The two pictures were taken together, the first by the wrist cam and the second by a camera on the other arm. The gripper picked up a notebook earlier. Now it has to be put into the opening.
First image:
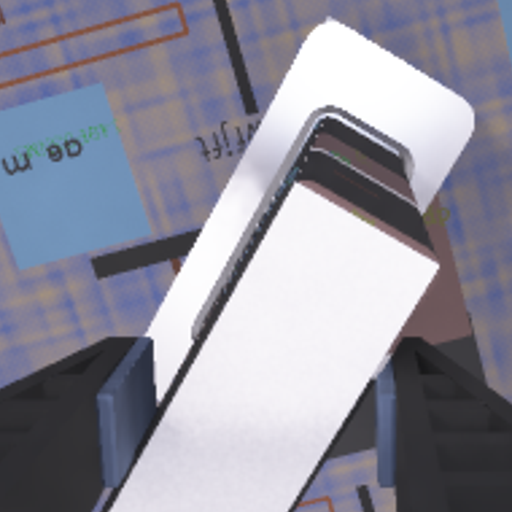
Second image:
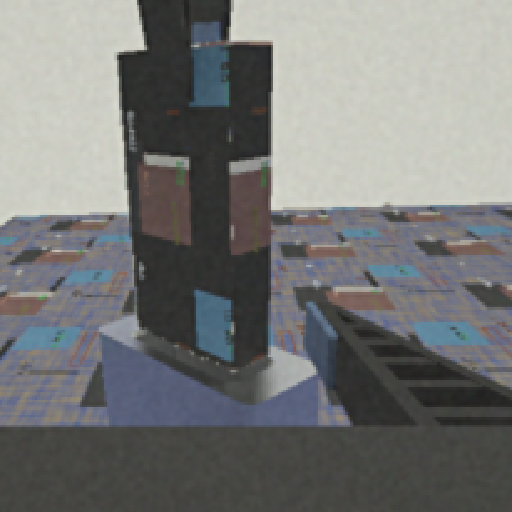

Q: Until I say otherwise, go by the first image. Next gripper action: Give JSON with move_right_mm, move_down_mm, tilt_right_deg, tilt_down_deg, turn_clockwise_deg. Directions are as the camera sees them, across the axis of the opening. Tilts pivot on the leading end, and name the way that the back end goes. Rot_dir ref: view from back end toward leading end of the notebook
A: {"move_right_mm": 0.2, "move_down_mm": 0.6, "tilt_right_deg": 0, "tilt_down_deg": 0, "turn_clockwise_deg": 0}
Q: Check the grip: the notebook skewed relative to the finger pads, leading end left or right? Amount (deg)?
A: 0 deg
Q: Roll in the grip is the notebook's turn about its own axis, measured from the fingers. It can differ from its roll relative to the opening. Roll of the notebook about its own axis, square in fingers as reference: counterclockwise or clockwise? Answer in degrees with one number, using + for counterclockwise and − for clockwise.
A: -30
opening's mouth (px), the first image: (300, 252)
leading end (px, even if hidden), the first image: (298, 252)
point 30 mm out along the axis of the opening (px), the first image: (292, 279)
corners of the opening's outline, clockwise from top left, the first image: (323, 107), (412, 160), (278, 386), (192, 339)
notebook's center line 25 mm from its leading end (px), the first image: (292, 274)
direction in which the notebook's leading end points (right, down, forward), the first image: [0.00, -0.29, 0.96]
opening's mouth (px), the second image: (198, 347)
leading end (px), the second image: (199, 340)
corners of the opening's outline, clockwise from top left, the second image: (131, 334), (172, 319), (274, 361), (232, 382)
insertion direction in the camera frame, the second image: [0.04, 0.93, 0.36]
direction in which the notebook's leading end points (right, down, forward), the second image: [0.04, 0.93, 0.36]
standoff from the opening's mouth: 3.1 mm
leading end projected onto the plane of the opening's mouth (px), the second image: (200, 347)
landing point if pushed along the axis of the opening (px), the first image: (299, 249)
